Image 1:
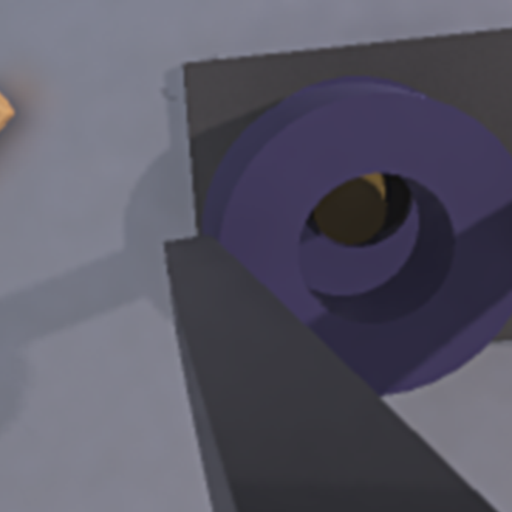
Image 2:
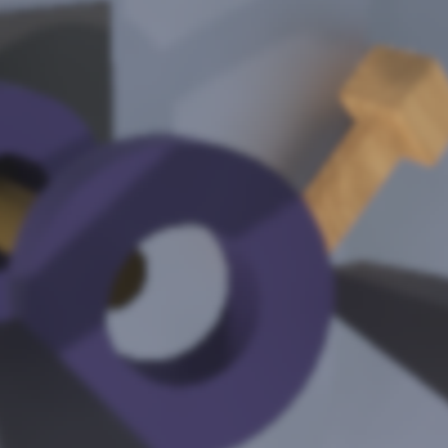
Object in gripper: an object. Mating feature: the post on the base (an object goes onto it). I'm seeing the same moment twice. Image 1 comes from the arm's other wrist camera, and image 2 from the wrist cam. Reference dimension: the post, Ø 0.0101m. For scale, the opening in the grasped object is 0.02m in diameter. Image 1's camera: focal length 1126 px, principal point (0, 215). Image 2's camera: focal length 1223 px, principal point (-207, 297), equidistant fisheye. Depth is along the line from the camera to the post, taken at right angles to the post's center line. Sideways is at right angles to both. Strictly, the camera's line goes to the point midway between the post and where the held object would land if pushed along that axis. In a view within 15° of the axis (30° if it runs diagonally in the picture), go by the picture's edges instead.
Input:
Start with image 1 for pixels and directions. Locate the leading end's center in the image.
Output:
(346, 226)
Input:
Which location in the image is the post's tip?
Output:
(349, 210)
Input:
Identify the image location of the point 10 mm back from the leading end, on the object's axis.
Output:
(369, 244)
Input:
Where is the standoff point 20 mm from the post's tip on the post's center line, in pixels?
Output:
(345, 224)
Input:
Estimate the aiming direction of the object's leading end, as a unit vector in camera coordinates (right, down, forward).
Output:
[0.00, -0.22, 0.98]
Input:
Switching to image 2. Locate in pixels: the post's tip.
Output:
(118, 277)
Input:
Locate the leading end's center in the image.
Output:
(156, 285)
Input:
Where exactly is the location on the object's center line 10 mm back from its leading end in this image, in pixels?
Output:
(178, 302)
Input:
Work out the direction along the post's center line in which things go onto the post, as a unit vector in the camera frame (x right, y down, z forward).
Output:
[-0.32, -0.31, 0.90]
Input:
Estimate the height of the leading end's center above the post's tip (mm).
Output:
9
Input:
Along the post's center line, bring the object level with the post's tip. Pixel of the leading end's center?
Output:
(120, 266)
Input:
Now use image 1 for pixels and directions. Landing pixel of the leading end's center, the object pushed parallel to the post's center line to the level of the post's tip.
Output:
(347, 220)
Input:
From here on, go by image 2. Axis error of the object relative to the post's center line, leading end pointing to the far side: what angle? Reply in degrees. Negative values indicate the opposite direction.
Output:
19
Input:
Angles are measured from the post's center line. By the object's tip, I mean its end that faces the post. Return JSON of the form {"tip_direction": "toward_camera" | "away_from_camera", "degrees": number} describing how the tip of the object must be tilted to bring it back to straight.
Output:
{"tip_direction": "toward_camera", "degrees": 19}
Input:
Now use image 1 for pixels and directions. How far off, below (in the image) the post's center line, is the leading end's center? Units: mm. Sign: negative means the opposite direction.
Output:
2
